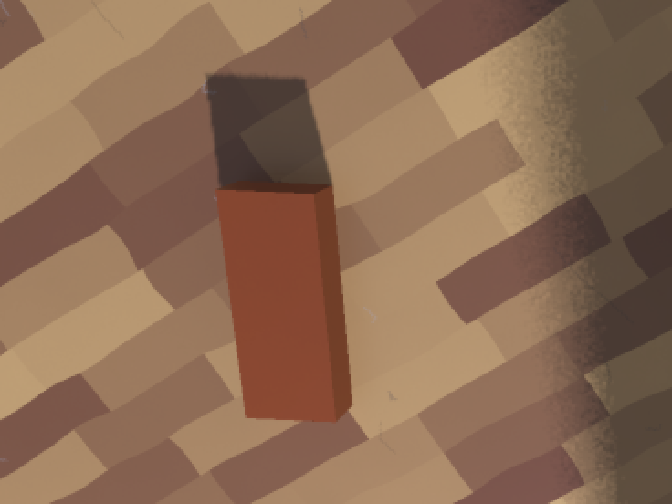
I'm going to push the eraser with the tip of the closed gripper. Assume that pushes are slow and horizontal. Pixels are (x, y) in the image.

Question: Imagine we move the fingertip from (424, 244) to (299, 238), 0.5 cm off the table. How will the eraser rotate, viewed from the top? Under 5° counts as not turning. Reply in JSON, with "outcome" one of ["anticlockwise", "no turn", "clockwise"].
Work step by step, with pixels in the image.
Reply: In the image, it goes mostly left.
The center of mass is at (288, 303).
The push's line passes above the center of mass.
Pushing left, above the center of mass, turns it counterclockwise.
Answer: {"outcome": "anticlockwise"}
